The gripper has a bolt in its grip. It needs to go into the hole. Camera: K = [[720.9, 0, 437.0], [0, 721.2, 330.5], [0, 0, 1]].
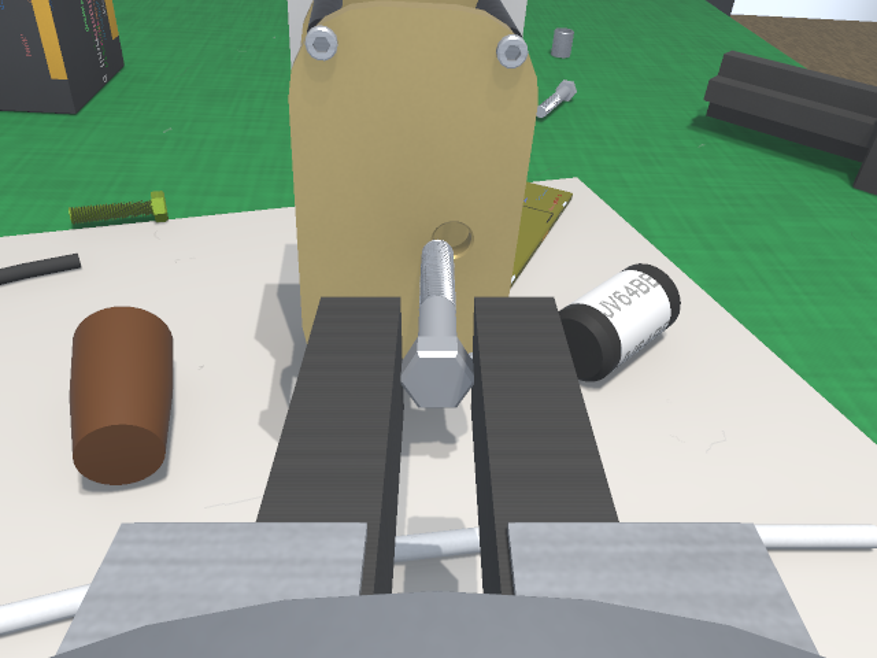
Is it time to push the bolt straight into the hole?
Not yet. Tilt the bolt's back end 3.5° right and 6.9° away from the camera, pivoting on its tip. Move the bolt 3 mm right and 2 mm towards the camera. Then push it straight in.
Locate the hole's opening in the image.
x=452, y=240
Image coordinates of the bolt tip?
x=437, y=253
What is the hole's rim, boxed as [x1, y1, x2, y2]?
[433, 223, 471, 256]
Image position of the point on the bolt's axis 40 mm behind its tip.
x=437, y=377
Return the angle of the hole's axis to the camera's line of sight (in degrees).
30.8°
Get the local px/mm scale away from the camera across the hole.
4.7
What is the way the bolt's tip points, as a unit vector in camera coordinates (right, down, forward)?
[0.00, -0.52, 0.86]
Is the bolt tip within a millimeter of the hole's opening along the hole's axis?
Yes
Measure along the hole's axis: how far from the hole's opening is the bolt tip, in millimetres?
1 mm
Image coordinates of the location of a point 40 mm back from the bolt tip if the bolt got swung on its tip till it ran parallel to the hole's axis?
x=459, y=401
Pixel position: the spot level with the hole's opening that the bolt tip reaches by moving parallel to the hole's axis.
x=437, y=252
